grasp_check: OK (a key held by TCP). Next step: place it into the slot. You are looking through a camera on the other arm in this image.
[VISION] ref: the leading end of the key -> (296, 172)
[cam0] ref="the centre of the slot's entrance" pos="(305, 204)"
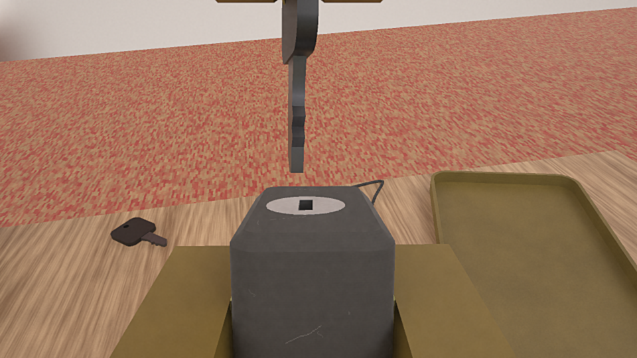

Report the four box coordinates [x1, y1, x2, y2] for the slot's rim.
[298, 199, 312, 210]
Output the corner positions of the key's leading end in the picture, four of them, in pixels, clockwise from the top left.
(289, 171), (301, 171), (303, 173), (291, 173)
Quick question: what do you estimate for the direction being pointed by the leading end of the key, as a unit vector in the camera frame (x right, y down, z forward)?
[-0.01, 0.99, 0.12]
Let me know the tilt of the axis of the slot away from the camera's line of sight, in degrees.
77.0
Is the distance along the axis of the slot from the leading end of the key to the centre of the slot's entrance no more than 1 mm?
no
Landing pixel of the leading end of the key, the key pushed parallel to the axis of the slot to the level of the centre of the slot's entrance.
(296, 201)
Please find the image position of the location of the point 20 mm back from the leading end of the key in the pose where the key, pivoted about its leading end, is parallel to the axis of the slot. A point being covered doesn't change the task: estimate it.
(295, 64)
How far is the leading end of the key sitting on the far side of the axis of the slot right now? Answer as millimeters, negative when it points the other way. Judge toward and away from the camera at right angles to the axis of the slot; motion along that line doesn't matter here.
2.9
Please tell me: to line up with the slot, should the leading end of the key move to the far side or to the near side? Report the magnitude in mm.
2.9 mm to the near side
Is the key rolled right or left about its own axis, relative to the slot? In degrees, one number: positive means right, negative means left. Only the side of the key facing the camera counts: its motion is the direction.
9.4
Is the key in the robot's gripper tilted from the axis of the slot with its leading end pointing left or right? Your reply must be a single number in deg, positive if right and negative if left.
-1.0
